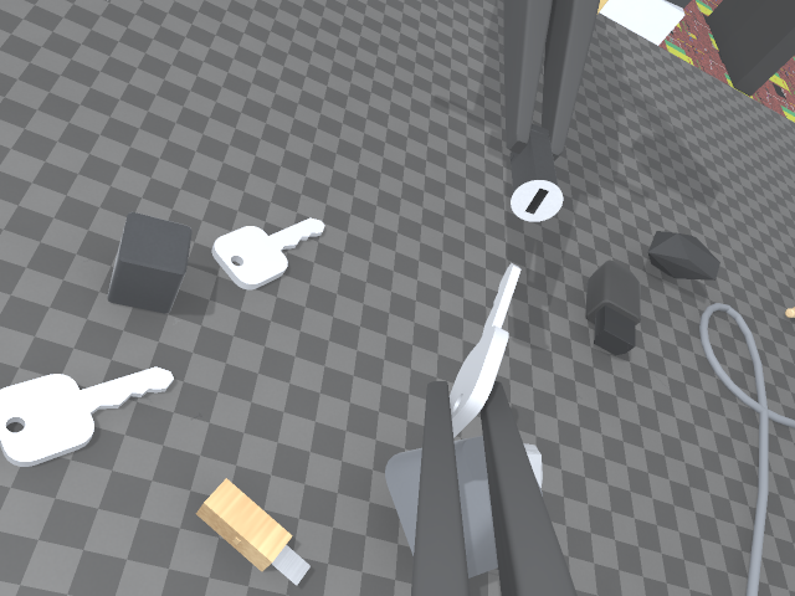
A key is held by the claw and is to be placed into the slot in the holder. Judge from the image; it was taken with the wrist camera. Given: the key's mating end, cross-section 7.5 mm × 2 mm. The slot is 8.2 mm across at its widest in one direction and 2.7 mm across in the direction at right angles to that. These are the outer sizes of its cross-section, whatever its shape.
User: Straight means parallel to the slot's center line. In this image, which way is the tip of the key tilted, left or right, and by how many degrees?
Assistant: Right, 17.5 degrees
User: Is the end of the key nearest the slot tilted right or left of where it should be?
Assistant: right
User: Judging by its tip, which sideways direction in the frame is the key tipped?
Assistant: Right
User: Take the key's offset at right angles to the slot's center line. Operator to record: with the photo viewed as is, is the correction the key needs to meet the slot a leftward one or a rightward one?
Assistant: Rightward
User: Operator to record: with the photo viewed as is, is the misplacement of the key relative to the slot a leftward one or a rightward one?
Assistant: Leftward
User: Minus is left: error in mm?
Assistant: -7.4 mm
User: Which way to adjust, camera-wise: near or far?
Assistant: Far.
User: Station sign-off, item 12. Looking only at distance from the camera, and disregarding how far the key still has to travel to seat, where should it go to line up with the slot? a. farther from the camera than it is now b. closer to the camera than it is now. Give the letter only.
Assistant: a
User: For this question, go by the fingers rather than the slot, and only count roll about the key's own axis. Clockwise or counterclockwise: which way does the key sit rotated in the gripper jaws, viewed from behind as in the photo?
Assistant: Clockwise
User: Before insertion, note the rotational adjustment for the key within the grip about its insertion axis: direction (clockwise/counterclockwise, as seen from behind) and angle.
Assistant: Counterclockwise, 19.4°
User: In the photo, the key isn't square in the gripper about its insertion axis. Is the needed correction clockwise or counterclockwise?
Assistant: Counterclockwise
